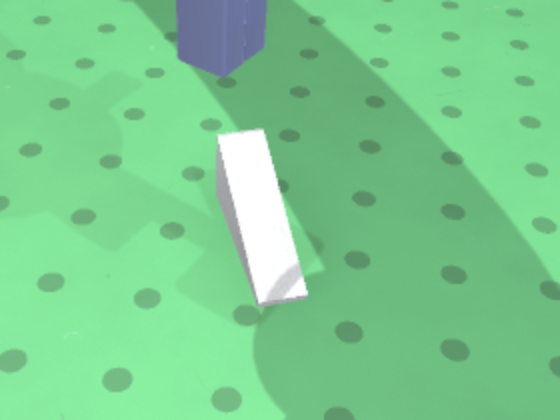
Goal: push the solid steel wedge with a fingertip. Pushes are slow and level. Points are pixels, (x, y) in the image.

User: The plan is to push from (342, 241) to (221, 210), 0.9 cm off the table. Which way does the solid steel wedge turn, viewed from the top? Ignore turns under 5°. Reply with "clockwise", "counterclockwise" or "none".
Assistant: clockwise
